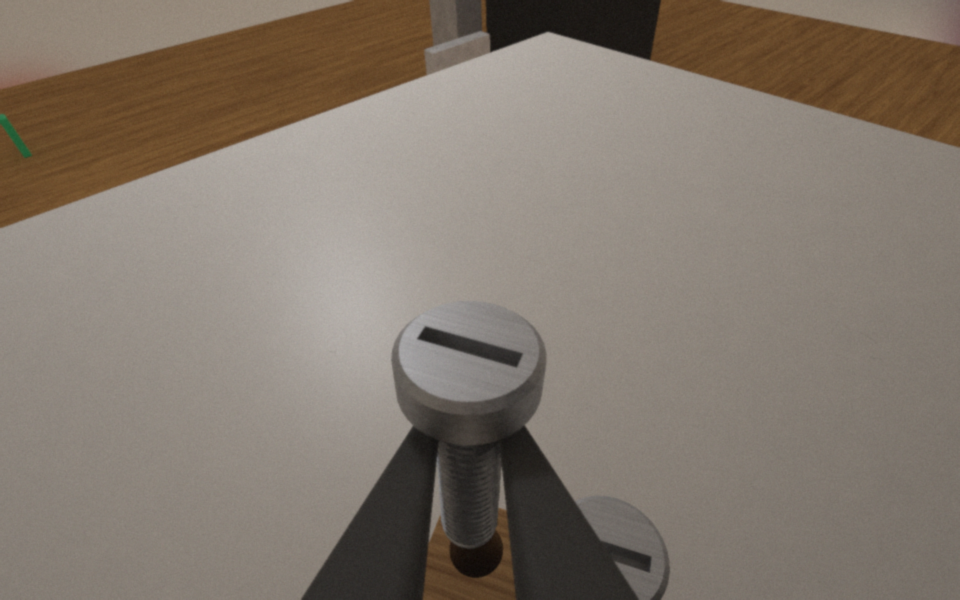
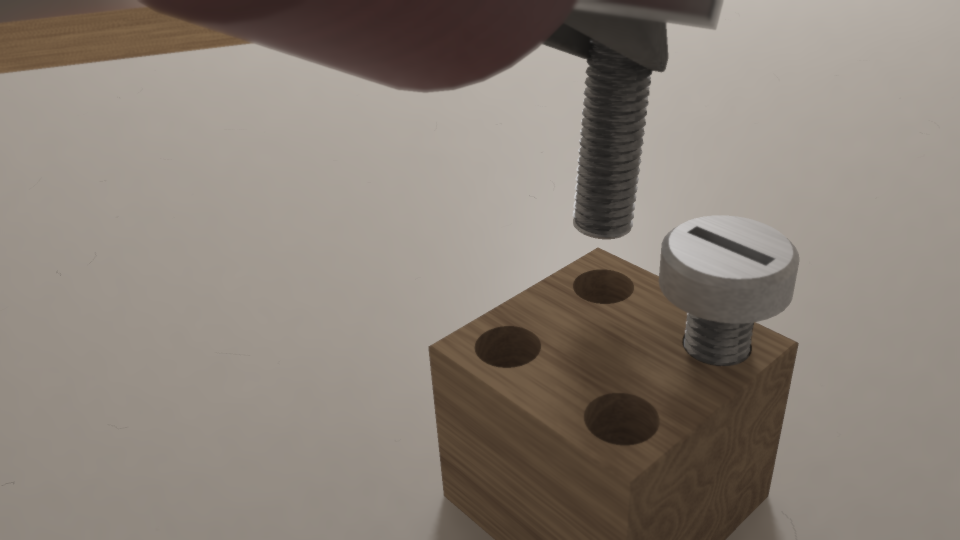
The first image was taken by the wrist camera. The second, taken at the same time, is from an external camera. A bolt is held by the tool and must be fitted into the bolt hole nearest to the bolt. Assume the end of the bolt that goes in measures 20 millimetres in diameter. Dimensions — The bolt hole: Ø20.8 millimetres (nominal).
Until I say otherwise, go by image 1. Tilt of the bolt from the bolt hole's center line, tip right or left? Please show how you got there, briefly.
Tip at (469, 521)
50 mm back along its center line: (469, 438)
If it were straight, that would be at (460, 446)
The difference has a component of 9.4 px right
At about 3.47 px/mm, that's 9.4 / 3.47 = 2.7 mm
Its top leans asin(2.7 / 50) = 3° that way, so its tip points left
=> left

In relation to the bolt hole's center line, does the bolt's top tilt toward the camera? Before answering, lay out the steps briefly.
If it were straight, the bolt would be seen about 23° from end-on
It's seen about 27° from end-on
Its top leans 27 - 23 = 4° away from the camera, so its tip points toward the camera
=> no

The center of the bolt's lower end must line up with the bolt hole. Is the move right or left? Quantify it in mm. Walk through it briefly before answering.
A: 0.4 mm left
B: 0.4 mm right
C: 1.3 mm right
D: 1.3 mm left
Tip at (469, 521), bolt hole at (476, 548)
Gap along the axis ≈ 23.4 mm
Pushed straight in, it lands at (472, 547)
Its miss has a component of 3.5 px left
Scale that way ≈ 2.61 px/mm
Offset = 3.5 / 2.61 = 1.3 mm
=> C

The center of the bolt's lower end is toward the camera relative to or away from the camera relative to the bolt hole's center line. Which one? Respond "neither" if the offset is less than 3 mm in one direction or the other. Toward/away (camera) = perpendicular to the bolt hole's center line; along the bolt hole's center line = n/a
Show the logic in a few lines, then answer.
Image 1: tip at (469, 521), bolt hole at (476, 548)
Image 2: tip at (602, 225), bolt hole at (603, 286)
Let g be the gap along the axis, d the offset away from image 1's camera, and s the offset to the right in image 1
s ≈ -1.3 mm
In image 1 it looks 8.9 mm out along the axis: 0.36 g + 0.93 d + 0.01 s = 8.9
In image 2 it looks 19.8 mm out along the axis: 0.82 g + 0.55 d - 0.13 s = 19.8
Solving: g = 23.7 mm, d = 0.4 mm
=> neither
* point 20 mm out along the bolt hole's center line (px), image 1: (473, 526)
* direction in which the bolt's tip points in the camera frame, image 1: [-0.01, 0.76, 0.65]
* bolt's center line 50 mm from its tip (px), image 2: (618, 78)
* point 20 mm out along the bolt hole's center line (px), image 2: (605, 236)
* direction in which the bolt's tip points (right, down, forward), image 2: [-0.02, 0.86, 0.51]
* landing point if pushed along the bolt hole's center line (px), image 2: (599, 284)

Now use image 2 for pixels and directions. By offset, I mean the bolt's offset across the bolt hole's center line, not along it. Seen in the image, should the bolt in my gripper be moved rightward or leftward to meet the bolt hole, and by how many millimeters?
Rightward, 1.2 mm

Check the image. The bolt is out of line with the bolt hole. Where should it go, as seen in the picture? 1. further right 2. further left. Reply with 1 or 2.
1
